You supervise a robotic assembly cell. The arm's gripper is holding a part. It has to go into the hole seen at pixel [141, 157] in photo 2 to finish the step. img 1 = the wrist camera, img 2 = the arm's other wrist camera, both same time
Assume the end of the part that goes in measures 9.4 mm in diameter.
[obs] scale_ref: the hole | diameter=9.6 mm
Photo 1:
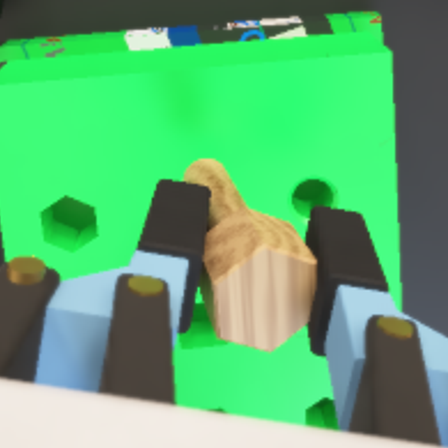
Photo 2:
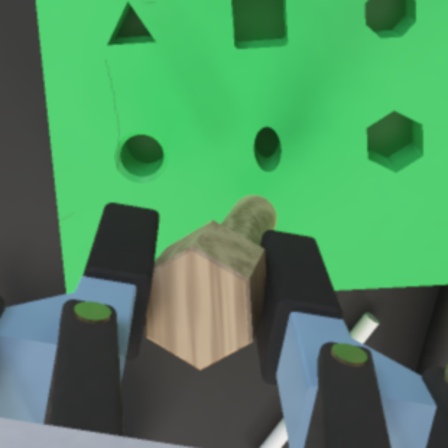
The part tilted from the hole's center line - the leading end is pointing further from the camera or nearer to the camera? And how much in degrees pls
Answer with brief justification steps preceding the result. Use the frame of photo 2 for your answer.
Leading end at (255, 215)
30 mm back along its center line: (222, 267)
If it were straight, that would be at (258, 278)
The difference has a component of 3.3 px nearer to the camera
At about 5.54 px/mm, that's 3.3 / 5.54 = 0.6 mm
Its back end leans asin(0.6 / 30) = 1° that way, so its leading end points further from the camera
So: further, 1 deg
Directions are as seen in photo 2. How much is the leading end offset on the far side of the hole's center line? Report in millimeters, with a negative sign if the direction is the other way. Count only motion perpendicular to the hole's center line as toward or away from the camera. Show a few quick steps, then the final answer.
Photo 2: leading end at (255, 215), hole at (141, 157)
Photo 1: leading end at (204, 177), hole at (313, 200)
Let g be the gap along the axis, d the offset away from photo 2's camera, and s the offset to the right in photo 2
s ≈ 25.9 mm
In photo 2 it looks 2.0 mm out along the axis: 0.3 g + 0.92 d - 0.23 s = 2.0
In photo 1 it looks -12.1 mm out along the axis: 0.4 g - 0.81 d - 0.43 s = -12.1
Solving: g = 9.1 mm, d = 5.7 mm
So: +5.7
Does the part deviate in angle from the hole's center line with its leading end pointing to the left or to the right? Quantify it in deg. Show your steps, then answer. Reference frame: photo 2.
Leading end at (255, 215)
30 mm back along its center line: (222, 267)
If it were straight, that would be at (258, 278)
The difference has a component of 37.1 px to the left
At about 5.86 px/mm, that's 37.1 / 5.86 = 6.3 mm
Its back end leans asin(6.3 / 30) = 12° that way, so its leading end points to the right
So: right, 12 deg
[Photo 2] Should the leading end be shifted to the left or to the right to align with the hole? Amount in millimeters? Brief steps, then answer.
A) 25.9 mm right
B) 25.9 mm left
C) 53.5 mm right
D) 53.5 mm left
Leading end at (255, 215), hole at (141, 157)
Gap along the axis ≈ 9.0 mm
Pushed straight in, it lands at (254, 201)
Its miss has a component of 119.0 px to the right
Scale that way ≈ 4.6 px/mm
Offset = 119.0 / 4.6 = 25.9 mm
So: B
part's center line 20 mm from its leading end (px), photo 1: (226, 219)
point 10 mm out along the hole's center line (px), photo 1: (319, 218)
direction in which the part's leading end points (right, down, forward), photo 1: [-0.29, -0.23, 0.93]
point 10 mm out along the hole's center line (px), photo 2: (135, 170)
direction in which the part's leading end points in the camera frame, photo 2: [0.23, -0.10, 0.97]
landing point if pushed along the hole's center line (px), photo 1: (203, 162)
